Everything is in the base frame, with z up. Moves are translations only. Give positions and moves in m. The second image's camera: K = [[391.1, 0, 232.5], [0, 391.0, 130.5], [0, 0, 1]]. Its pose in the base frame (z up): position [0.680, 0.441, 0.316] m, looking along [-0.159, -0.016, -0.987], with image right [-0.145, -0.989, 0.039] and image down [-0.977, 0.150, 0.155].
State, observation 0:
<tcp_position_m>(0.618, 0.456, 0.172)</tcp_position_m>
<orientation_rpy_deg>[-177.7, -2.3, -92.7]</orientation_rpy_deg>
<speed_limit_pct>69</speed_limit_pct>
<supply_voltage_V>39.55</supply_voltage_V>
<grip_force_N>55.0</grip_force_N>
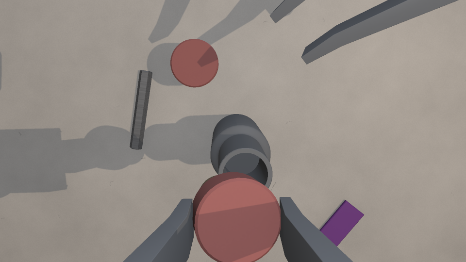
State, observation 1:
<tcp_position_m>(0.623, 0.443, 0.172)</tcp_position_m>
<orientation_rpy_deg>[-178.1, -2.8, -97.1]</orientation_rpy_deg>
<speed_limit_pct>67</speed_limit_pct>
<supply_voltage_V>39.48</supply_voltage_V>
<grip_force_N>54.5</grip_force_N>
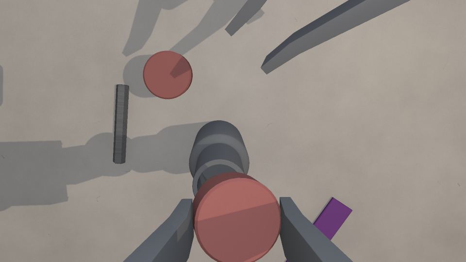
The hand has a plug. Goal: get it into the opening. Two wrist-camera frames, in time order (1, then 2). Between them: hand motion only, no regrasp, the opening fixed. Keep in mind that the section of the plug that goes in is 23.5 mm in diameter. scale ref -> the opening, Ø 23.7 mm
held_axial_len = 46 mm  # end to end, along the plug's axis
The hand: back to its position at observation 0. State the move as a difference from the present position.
(-0.005, 0.013, 0.000)
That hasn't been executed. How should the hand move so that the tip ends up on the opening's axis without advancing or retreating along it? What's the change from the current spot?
(0.000, 0.000, 0.000)
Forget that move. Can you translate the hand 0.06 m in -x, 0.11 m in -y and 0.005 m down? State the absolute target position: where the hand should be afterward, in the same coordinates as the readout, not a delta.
(0.563, 0.333, 0.167)
